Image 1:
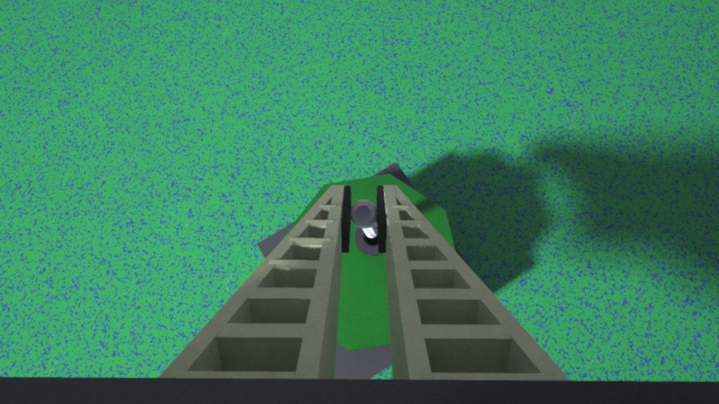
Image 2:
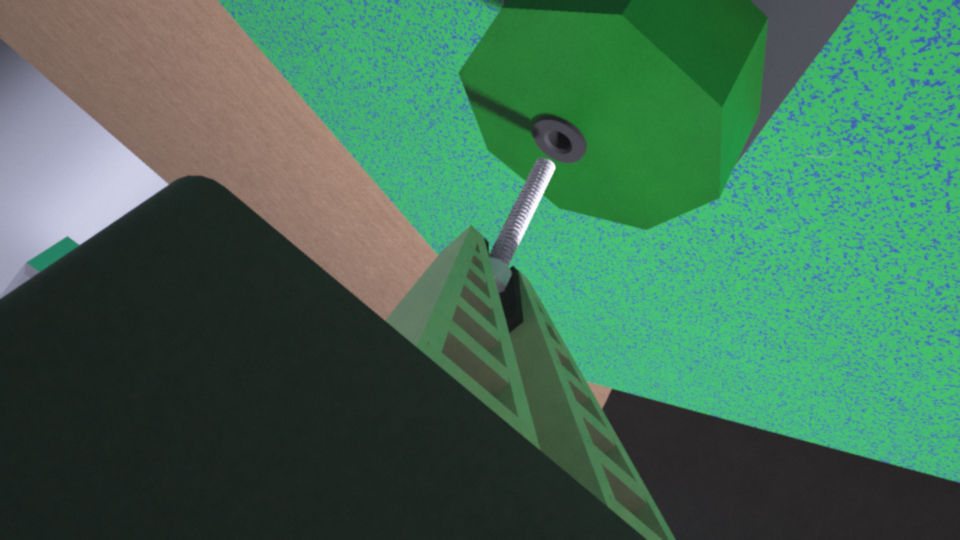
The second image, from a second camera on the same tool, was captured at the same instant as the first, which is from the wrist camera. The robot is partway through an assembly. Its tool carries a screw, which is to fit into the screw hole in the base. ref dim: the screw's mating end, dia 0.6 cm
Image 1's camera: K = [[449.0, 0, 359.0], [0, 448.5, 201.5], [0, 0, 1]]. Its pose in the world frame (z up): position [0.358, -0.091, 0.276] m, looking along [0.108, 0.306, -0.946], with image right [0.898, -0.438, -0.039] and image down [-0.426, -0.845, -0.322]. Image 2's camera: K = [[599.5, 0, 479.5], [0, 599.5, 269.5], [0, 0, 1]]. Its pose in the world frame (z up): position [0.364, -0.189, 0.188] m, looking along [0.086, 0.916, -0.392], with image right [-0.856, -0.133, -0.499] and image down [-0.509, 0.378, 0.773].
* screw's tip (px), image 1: (371, 231)
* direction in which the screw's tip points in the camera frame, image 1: [0.09, 0.21, 0.97]
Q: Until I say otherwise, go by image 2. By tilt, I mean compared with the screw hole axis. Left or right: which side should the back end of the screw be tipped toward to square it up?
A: Left
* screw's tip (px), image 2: (545, 164)
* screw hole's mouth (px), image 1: (373, 236)
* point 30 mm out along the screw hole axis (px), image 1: (372, 217)
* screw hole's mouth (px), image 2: (557, 142)
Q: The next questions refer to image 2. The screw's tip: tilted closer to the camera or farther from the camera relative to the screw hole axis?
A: farther
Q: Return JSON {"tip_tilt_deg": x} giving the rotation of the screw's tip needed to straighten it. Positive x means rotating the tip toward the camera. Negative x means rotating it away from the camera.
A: {"tip_tilt_deg": 5}
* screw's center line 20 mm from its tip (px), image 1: (368, 223)
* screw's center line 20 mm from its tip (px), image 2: (520, 216)
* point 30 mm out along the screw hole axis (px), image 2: (508, 218)
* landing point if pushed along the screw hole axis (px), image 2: (559, 143)
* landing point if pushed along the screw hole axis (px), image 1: (372, 236)
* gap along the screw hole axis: 9 mm
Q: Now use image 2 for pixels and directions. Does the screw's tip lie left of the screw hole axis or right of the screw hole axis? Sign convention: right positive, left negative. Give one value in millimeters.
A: 1
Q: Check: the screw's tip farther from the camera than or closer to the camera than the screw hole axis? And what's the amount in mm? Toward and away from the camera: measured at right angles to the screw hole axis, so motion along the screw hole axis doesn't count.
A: 0 mm
